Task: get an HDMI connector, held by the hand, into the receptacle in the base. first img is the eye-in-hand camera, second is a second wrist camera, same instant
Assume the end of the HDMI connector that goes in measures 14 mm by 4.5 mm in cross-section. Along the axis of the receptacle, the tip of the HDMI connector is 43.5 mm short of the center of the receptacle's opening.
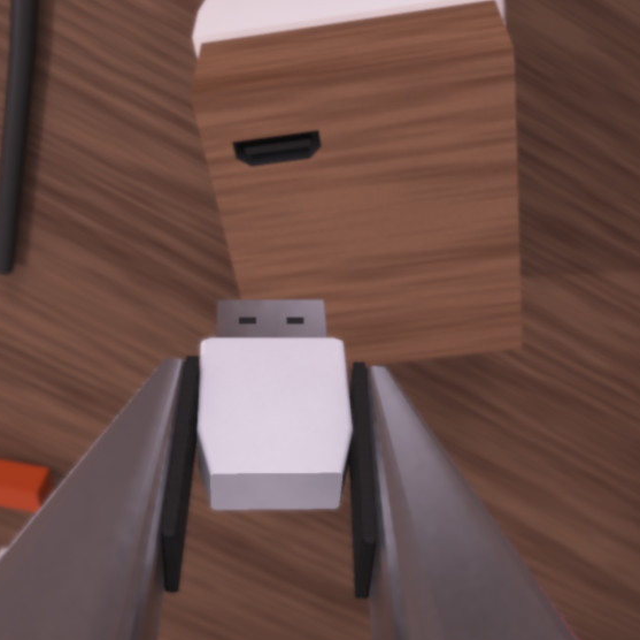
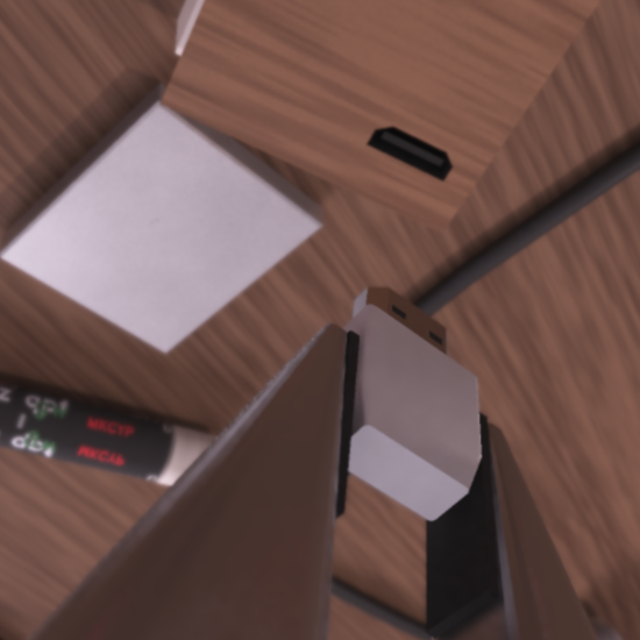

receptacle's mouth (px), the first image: (277, 149)
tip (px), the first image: (270, 311)
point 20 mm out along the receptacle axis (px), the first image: (274, 215)
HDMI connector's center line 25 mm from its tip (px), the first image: (274, 458)
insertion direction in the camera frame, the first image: [0.01, -0.62, 0.79]
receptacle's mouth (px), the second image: (412, 151)
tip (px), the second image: (406, 317)
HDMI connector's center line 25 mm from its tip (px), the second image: (401, 444)
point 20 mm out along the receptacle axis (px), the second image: (411, 217)
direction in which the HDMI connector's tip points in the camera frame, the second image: [0.01, -0.56, 0.83]
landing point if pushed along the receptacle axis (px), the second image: (411, 152)
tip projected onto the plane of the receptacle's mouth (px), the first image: (278, 148)

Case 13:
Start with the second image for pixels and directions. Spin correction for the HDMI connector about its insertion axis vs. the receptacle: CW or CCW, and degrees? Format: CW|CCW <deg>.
CCW 12

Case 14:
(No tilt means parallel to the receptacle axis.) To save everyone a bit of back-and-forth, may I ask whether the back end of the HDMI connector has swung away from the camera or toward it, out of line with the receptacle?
Toward

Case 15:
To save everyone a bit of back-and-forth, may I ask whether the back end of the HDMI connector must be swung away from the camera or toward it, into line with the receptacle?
Away

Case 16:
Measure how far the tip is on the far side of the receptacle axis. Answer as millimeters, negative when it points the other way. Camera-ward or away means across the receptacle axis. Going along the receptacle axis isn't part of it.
+0.2

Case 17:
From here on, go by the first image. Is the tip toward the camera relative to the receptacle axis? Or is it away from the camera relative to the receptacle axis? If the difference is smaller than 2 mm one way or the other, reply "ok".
ok
